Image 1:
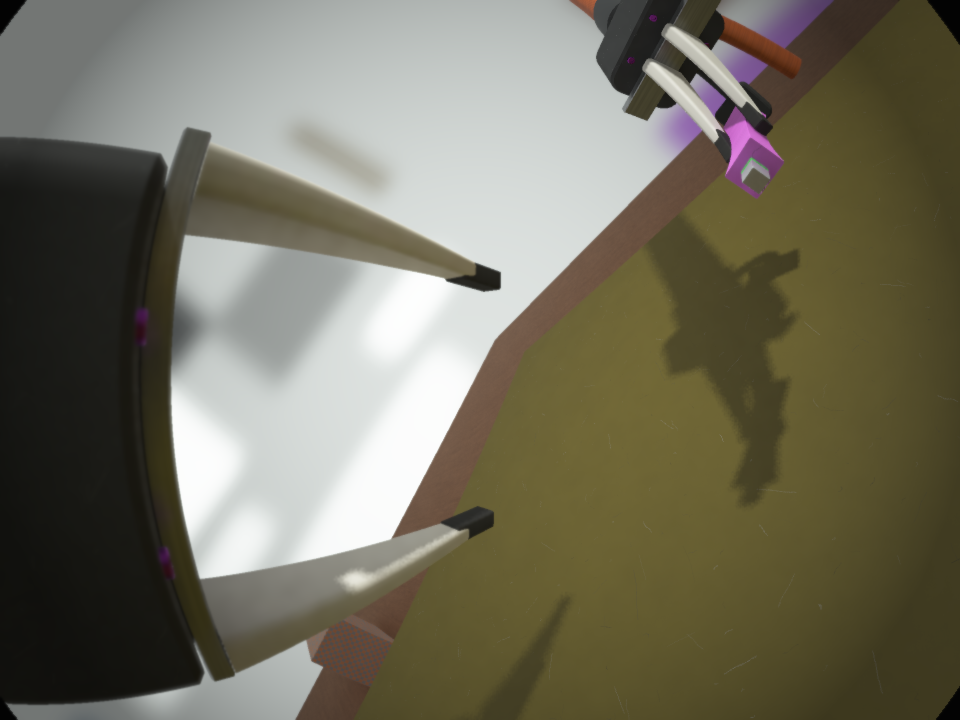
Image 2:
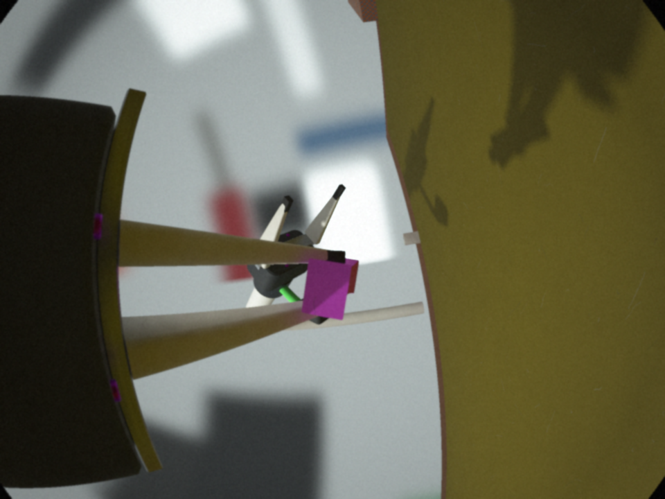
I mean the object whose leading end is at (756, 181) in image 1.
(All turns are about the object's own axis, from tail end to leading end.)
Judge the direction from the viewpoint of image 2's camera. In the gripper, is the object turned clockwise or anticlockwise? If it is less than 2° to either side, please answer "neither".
Clockwise
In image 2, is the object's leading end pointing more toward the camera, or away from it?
Away
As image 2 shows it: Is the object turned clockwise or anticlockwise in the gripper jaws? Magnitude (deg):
Clockwise, 7.3°
